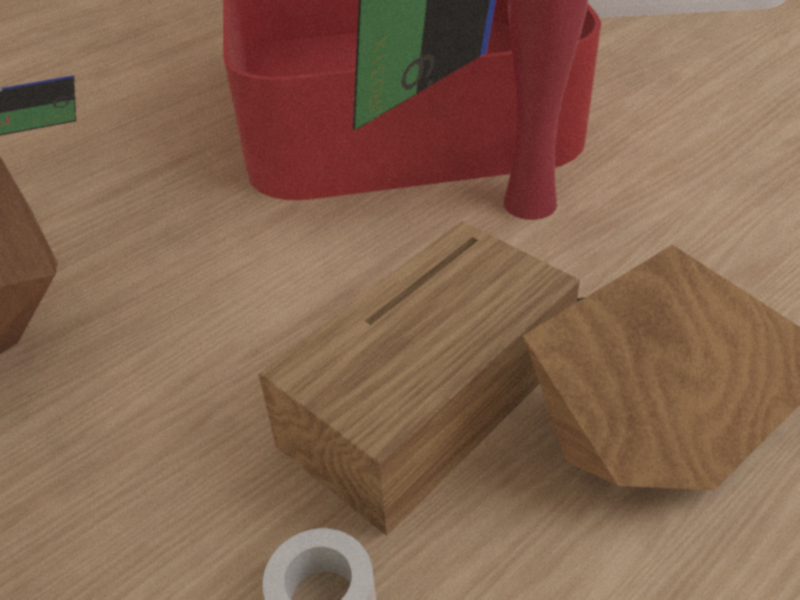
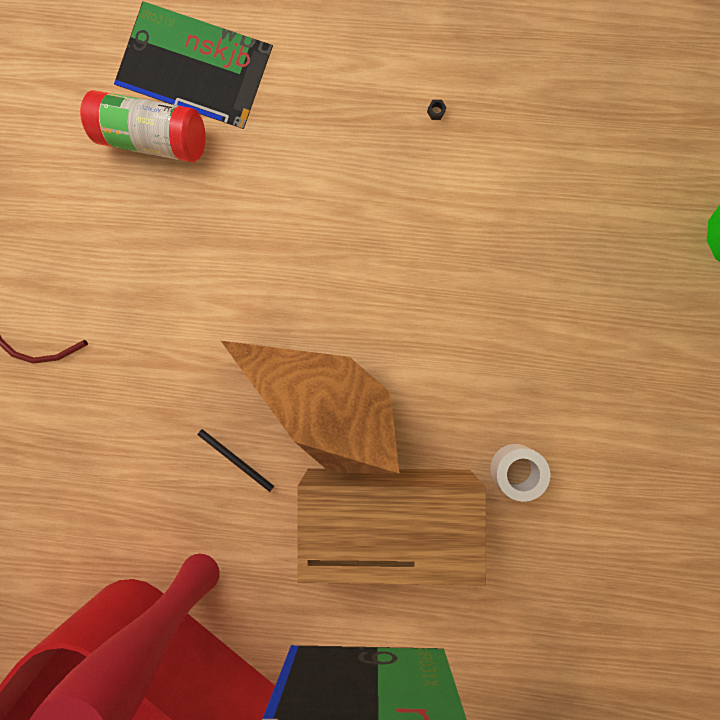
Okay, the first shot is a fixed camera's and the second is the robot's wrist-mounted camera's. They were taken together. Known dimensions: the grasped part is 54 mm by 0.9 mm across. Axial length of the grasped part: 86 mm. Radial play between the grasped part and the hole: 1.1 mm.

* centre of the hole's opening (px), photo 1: [424, 278]
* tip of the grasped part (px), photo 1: [423, 89]
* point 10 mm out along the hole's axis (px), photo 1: [423, 256]
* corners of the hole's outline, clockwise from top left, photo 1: [364, 321], [472, 236], [479, 240], [370, 325]
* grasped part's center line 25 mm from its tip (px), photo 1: [433, 4]
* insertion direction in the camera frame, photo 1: [0.04, 0.73, 0.68]
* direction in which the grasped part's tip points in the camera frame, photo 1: [-0.08, 0.65, 0.76]
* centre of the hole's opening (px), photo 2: [360, 563]
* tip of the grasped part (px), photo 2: [367, 647]
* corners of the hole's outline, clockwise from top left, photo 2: [307, 560], [414, 561], [414, 567], [307, 565]
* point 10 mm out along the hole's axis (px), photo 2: [360, 572]
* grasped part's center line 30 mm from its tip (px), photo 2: [365, 699]
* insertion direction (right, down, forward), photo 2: [0.03, 0.00, 1.00]
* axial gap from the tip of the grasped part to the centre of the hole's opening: 74.9 mm
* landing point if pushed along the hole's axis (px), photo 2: [368, 553]
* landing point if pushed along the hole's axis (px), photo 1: [428, 291]

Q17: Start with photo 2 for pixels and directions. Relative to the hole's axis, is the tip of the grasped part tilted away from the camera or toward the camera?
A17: away

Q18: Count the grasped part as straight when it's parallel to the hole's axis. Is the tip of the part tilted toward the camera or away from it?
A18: away

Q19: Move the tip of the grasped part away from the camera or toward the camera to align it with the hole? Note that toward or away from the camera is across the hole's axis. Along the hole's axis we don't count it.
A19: away

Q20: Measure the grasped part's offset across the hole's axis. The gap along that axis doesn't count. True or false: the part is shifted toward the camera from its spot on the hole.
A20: True
